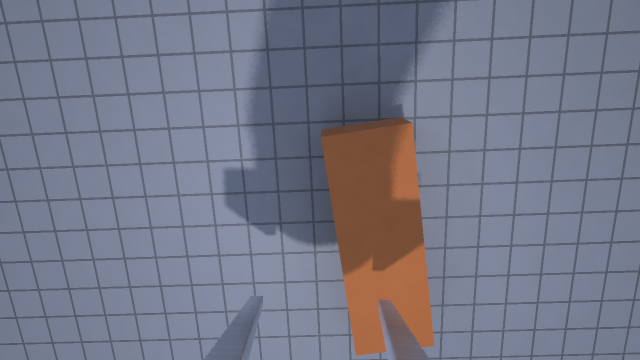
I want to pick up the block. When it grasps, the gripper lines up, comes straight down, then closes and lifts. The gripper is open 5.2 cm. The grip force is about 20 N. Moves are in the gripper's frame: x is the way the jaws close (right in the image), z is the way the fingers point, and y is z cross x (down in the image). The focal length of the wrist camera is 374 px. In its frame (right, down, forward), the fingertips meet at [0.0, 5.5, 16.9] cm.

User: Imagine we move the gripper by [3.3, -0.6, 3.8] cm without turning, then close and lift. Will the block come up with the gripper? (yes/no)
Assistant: yes

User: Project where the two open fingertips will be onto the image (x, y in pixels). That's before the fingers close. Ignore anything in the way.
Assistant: [334, 251] and [429, 254]
